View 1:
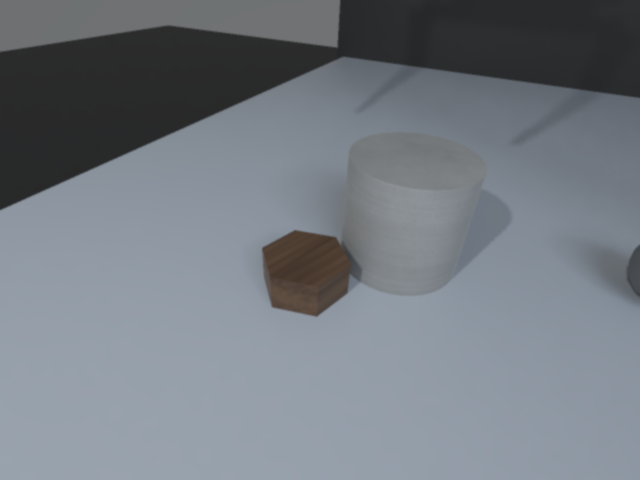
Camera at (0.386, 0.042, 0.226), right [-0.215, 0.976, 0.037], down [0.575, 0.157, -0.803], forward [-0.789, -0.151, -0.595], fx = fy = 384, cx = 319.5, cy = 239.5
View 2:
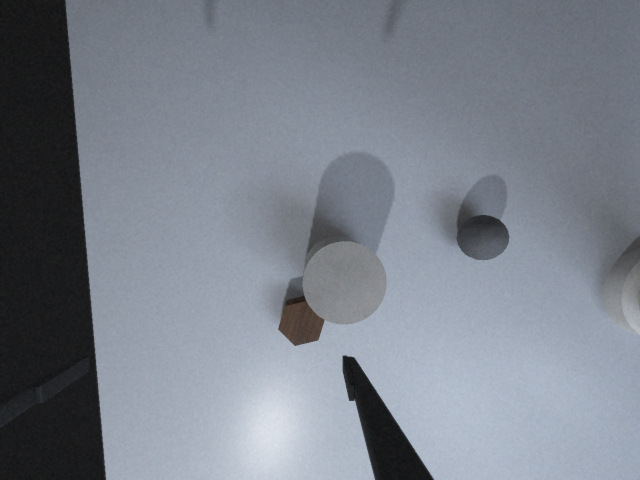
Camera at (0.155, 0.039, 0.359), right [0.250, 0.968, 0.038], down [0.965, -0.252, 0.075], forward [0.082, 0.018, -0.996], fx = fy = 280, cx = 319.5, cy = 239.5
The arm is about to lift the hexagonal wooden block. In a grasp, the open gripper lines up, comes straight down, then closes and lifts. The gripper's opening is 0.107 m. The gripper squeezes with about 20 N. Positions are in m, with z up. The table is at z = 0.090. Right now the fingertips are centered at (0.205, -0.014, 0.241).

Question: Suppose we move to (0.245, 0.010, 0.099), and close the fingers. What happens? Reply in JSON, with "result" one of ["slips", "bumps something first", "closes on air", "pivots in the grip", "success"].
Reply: {"result": "success"}

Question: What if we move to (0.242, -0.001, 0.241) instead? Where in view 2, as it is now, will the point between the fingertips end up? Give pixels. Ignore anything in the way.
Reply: (272, 432)

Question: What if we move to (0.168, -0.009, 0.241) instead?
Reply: (206, 277)

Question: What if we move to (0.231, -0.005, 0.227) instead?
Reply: (261, 391)

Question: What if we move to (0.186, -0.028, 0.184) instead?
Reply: (217, 293)
